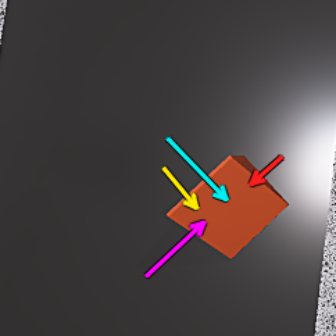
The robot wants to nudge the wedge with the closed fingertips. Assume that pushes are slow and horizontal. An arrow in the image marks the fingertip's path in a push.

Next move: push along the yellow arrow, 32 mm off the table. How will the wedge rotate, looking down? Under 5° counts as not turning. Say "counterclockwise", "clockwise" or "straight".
counterclockwise
